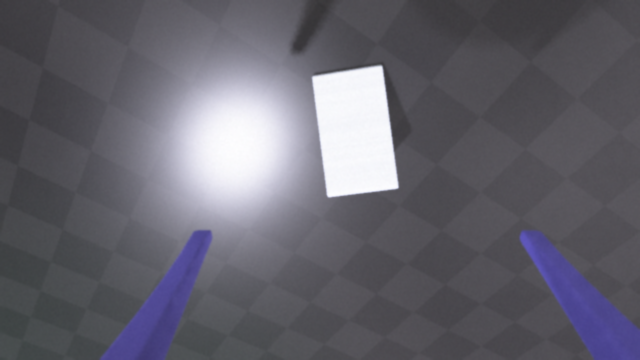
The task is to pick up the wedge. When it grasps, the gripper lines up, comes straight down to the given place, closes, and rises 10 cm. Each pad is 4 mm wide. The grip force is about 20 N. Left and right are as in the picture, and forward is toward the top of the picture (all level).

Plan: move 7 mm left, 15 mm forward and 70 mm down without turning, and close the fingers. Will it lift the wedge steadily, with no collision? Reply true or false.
false
